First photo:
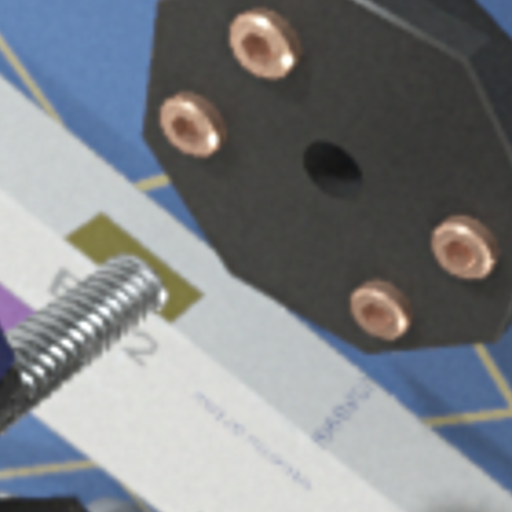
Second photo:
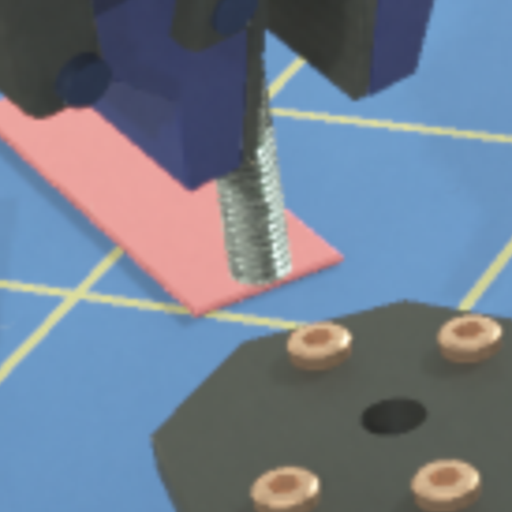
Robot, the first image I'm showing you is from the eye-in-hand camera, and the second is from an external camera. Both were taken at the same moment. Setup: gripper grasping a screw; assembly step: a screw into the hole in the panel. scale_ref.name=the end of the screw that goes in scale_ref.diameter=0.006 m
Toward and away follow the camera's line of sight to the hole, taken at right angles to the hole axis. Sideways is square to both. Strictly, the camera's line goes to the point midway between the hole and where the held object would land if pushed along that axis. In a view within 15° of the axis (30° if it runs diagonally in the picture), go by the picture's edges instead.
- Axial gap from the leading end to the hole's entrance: 14.2 mm
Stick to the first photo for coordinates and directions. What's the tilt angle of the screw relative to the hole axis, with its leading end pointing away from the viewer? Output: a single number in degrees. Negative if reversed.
1
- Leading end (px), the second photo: (260, 271)
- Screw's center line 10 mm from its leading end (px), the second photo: (247, 174)
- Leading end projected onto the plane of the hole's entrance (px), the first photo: (248, 194)
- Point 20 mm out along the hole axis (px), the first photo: (175, 304)
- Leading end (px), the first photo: (138, 281)
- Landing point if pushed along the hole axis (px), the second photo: (282, 400)
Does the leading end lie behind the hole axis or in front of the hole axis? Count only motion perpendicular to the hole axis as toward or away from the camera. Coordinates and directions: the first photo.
Behind
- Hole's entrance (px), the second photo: (393, 416)
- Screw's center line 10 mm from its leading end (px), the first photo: (41, 355)
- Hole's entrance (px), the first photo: (332, 170)
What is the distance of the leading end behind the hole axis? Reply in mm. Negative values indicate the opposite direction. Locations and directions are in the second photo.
5.8
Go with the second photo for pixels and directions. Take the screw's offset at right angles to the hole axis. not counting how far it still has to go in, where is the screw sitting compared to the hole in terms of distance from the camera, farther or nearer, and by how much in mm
farther, 5.8 mm
